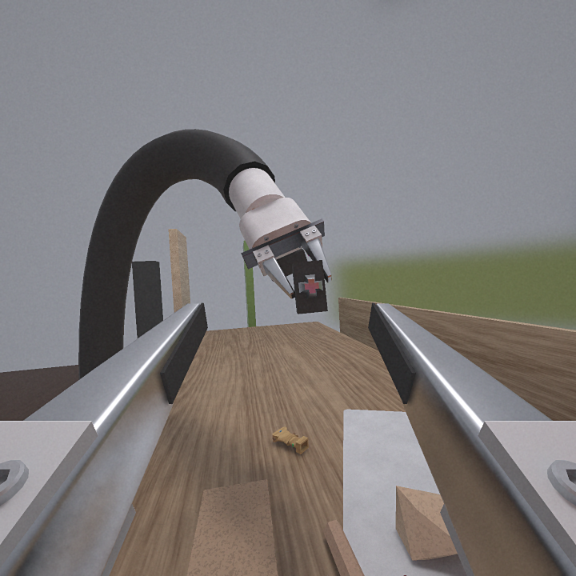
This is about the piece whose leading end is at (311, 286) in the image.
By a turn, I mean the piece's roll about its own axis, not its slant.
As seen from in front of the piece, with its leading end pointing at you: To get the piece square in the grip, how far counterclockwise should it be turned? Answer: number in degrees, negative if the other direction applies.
+19
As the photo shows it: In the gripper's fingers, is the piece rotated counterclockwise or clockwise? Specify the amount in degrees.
Clockwise, 19°
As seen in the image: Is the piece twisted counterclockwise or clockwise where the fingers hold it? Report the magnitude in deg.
Clockwise, 19°
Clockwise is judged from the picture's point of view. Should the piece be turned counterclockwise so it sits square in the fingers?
Yes
